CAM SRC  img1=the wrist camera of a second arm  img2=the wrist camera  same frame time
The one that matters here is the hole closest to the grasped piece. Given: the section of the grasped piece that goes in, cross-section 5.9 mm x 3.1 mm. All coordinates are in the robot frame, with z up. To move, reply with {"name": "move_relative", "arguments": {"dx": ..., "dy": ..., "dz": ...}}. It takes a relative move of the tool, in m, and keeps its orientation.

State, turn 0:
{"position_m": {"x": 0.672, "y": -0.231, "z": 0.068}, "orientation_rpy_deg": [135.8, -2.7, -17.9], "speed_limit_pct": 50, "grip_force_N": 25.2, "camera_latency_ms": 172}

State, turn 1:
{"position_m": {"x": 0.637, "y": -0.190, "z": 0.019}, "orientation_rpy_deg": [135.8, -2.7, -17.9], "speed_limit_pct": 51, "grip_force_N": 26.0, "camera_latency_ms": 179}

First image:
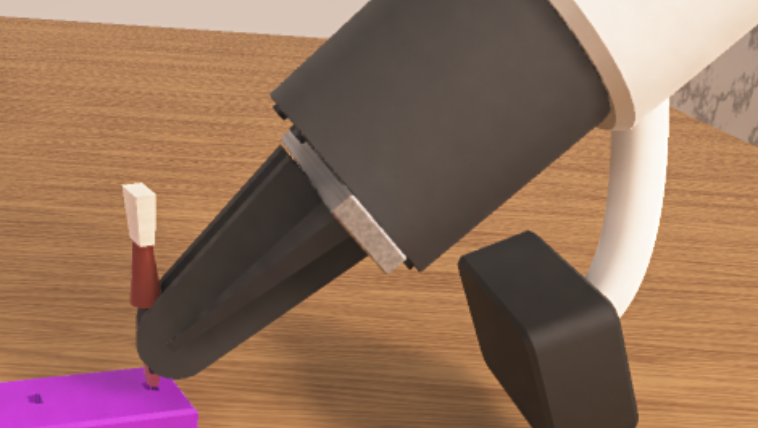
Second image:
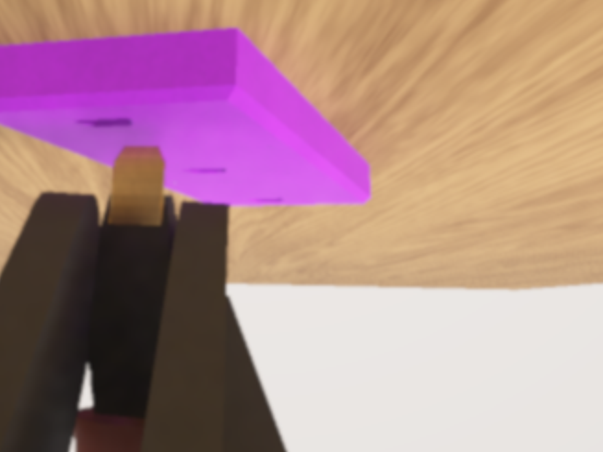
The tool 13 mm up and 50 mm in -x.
{"name": "move_relative", "arguments": {"dx": -0.050, "dy": 0.000, "dz": 0.013}}

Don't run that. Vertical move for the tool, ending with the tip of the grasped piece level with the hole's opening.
{"name": "move_relative", "arguments": {"dx": 0.000, "dy": 0.000, "dz": -0.003}}
